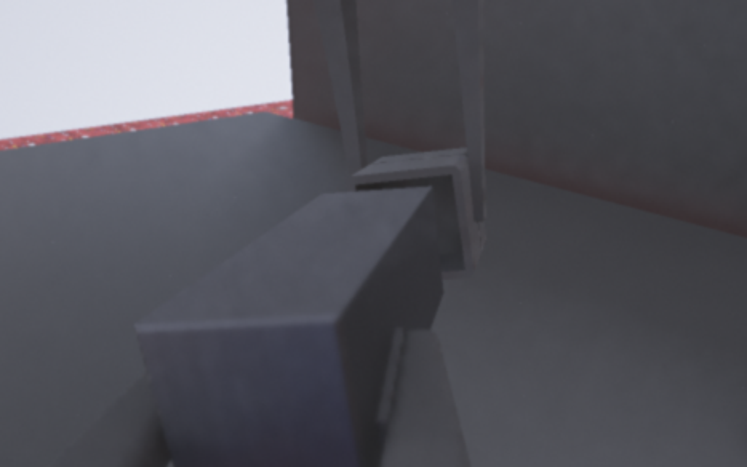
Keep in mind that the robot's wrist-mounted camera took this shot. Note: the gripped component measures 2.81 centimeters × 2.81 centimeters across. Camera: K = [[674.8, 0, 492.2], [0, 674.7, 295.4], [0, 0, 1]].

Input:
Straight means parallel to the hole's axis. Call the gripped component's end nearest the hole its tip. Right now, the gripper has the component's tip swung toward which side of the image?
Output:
Left

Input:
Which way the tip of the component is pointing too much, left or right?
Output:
It points too much to the left.

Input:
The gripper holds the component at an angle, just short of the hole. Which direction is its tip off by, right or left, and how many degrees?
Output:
Left, 2 degrees

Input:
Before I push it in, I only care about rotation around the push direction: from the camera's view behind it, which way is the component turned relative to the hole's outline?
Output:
Clockwise

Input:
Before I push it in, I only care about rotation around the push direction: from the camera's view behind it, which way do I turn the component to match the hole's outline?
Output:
Counterclockwise

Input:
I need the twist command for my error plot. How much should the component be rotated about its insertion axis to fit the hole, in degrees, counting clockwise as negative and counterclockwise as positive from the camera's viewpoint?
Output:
2°

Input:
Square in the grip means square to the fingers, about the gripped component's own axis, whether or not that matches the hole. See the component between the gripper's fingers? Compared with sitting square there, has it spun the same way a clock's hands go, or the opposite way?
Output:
It has spun the opposite way to a clock's hands, by 5°.

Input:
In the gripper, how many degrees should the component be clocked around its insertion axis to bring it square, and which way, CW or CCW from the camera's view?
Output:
5° CW

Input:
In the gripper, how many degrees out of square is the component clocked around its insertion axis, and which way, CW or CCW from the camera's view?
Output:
5° CCW

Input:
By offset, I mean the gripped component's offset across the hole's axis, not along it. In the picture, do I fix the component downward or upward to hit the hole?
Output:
Fix it downward in the picture.

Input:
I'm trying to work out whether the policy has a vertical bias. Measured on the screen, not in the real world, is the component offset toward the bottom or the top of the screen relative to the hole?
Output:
Top
